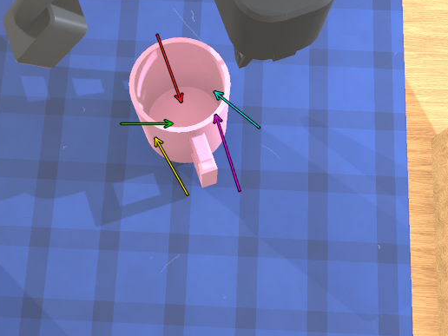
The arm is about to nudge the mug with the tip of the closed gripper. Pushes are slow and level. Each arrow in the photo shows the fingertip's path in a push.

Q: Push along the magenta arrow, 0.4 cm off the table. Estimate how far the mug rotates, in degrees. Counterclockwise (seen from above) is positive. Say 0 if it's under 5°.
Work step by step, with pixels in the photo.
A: The push goes from (239, 190) to (215, 115).
In the photo, it goes mostly up.
The center of mass is at (185, 115). Projected to the push's height, it's at (187, 128).
The push's line passes right of the center of mass.
Pushing up, right of the center of mass, turns it counterclockwise.
Answer: 30
